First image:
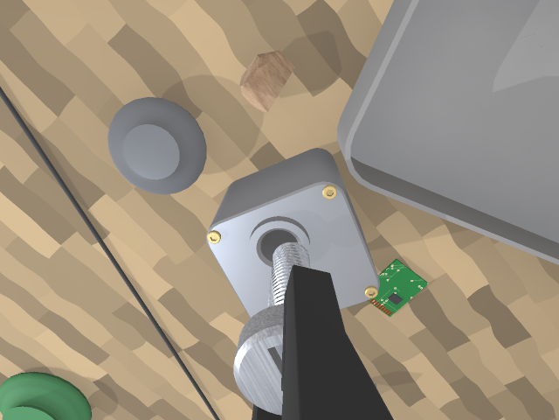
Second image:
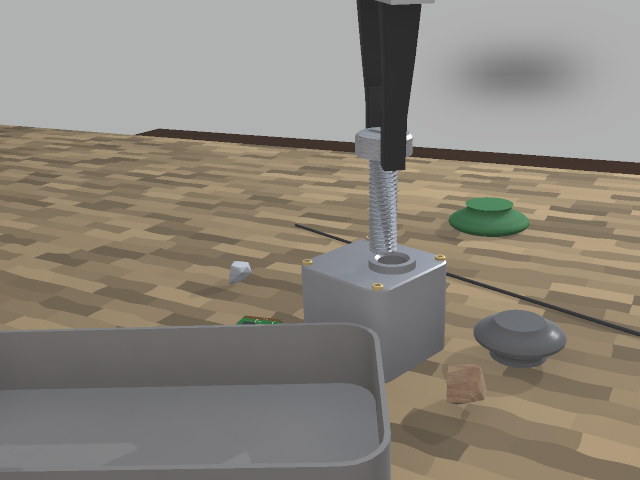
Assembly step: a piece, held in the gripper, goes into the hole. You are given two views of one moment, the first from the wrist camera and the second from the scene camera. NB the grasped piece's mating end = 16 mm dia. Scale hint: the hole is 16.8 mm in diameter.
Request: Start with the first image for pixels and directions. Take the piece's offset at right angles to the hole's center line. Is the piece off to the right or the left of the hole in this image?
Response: The right
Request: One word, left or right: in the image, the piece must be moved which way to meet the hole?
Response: left
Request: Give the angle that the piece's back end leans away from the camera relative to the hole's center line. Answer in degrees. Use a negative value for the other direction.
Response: -4
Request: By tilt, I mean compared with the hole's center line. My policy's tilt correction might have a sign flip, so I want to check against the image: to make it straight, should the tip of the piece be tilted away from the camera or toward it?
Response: The tip should be tilted toward the camera.
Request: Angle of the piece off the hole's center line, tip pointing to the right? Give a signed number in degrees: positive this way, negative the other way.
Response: -1
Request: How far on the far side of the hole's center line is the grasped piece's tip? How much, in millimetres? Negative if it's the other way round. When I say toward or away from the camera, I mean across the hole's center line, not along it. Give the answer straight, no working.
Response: +0.7
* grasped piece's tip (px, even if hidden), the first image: [291, 257]
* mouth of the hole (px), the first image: [279, 248]
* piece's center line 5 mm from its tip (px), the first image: [291, 263]
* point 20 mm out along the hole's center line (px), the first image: [277, 274]
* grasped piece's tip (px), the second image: [382, 249]
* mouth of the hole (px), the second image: [392, 258]
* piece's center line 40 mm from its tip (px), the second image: [383, 181]
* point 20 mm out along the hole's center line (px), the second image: [391, 224]
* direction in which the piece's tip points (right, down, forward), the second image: [0.03, 0.92, 0.39]
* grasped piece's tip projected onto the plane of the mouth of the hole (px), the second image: [382, 259]
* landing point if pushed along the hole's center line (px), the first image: [291, 250]
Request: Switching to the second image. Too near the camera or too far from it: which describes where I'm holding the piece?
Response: Too near the camera.
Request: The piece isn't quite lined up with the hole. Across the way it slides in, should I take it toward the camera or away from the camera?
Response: away
